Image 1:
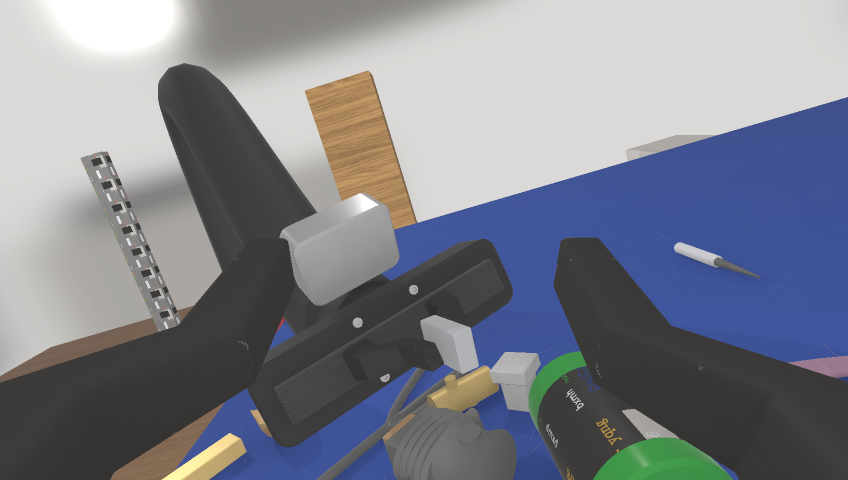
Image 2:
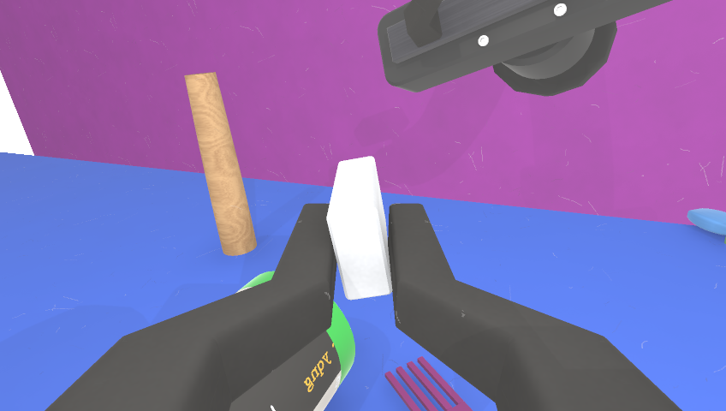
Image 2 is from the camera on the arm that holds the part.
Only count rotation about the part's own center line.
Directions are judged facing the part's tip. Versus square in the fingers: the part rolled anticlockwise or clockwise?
Clockwise
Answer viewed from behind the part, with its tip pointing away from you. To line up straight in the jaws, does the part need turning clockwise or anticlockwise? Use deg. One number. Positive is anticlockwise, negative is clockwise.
-10
